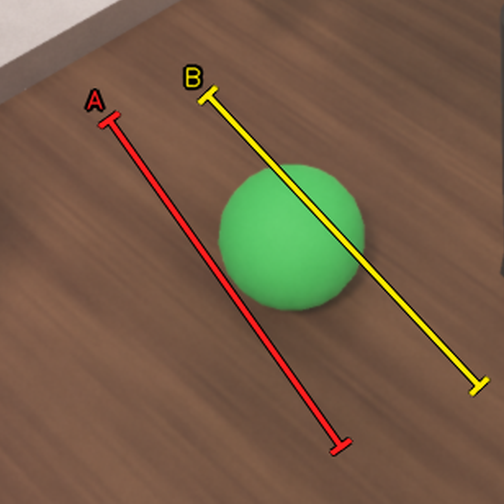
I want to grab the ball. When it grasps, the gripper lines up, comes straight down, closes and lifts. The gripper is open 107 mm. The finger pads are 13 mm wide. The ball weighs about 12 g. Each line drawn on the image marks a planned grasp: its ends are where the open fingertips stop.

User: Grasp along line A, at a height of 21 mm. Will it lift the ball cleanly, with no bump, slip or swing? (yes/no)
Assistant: no
